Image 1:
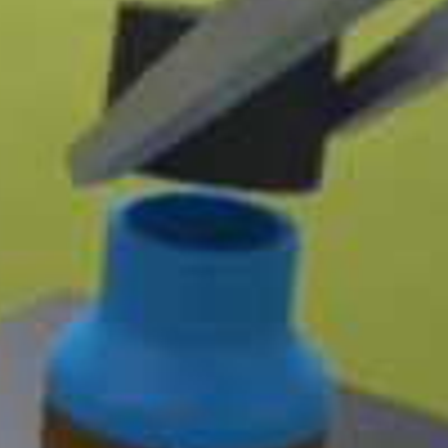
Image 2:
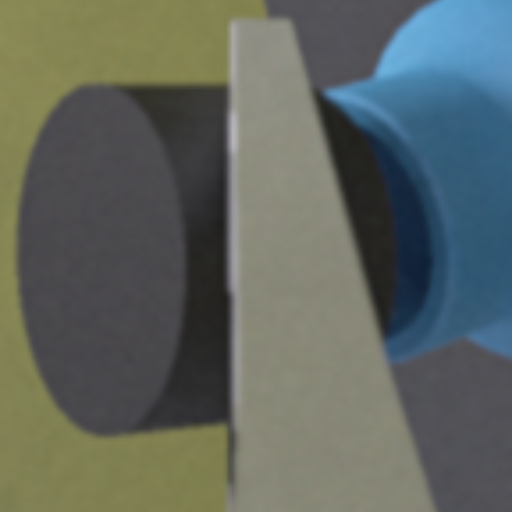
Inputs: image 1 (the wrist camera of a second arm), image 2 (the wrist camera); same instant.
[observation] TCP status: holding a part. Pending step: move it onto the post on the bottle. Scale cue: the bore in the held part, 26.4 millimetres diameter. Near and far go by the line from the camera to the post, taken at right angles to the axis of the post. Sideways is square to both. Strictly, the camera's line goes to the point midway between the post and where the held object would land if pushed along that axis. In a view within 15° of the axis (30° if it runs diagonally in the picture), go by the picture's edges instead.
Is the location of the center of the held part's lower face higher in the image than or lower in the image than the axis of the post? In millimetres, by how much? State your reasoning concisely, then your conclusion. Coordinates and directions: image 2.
Leading end at [297, 247], post at [349, 228]
Gap along the axis ≈ 6.7 mm
Pushed straight on, it lands at [350, 229]
Its miss has a component of 0.9 px down in the image
Scale that way ≈ 10.9 px/mm
Offset = 0.9 / 10.9 = 0.1 mm
So: lower, 0.1 mm

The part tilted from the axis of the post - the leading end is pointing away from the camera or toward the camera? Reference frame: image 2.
toward

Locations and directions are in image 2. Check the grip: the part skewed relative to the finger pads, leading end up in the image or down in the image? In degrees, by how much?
down, 13°

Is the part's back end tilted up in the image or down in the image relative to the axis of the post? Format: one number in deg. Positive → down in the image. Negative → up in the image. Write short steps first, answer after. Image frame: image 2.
Leading end at [297, 247]
20 mm back along its center line: [106, 256]
If it were straight, that would be at [121, 306]
The difference has a component of 53.0 px up in the image
At about 12.0 px/mm, that's 53.0 / 12.0 = 4.4 mm
Its back end leans asin(4.4 / 20) = 13° that way, so its leading end points down in the image
So: -13
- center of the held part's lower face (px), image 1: [207, 173]
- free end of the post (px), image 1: [203, 220]
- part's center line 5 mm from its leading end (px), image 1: [212, 136]
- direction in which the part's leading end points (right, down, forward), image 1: [-0.11, 0.98, 0.15]
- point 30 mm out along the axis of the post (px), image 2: [89, 316]
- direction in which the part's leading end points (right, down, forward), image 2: [0.85, 0.06, 0.52]
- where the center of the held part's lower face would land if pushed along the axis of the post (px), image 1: [202, 220]
